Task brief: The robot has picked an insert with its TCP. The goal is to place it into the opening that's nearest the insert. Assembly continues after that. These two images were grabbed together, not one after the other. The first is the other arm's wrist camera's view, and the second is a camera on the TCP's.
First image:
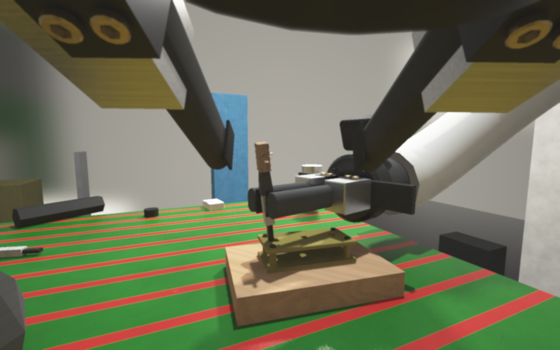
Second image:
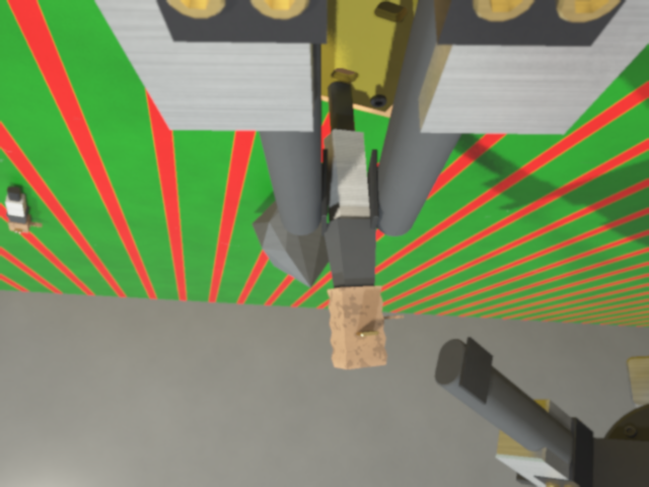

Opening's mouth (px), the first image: (275, 240)
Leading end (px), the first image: (270, 239)
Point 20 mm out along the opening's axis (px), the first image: (275, 214)
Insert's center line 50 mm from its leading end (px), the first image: (264, 177)
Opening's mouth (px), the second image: (345, 76)
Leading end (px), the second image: (339, 86)
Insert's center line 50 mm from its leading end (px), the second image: (352, 265)
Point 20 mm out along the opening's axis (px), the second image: (345, 141)
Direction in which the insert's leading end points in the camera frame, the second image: [-0.06, -0.99, 0.14]
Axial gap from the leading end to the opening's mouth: 0.0007 m
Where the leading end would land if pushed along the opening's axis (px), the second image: (339, 84)
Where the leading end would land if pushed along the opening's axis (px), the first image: (270, 240)
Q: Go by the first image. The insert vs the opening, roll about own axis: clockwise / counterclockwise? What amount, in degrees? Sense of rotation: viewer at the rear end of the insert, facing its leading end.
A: Clockwise, 1°
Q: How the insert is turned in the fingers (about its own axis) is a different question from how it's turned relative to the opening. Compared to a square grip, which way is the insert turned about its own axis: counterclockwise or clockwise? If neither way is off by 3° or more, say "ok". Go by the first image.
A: Clockwise
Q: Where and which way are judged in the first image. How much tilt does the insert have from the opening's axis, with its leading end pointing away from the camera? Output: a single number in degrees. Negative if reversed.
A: 9
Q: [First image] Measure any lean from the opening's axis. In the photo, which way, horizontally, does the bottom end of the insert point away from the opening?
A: Right
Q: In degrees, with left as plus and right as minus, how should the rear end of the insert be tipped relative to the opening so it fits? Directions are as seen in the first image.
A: -5°
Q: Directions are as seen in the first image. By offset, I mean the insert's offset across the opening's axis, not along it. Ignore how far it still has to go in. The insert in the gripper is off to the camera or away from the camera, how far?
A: To the camera, 1.0 mm.
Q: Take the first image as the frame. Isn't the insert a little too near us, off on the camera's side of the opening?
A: Yes
